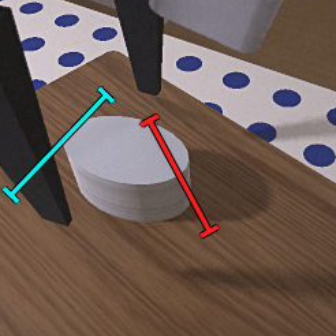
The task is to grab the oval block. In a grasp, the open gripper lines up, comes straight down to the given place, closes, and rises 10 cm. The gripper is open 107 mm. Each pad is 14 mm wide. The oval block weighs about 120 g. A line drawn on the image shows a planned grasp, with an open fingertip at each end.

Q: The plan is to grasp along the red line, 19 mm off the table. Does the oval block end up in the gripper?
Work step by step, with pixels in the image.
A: Open fingertips: (149, 120) and (209, 231)
Way in: clear.
The fingers overlap it by 19 mm from their tips.
They meet a corner or a slope.
That's too steep for friction to hold.
Answer: No.
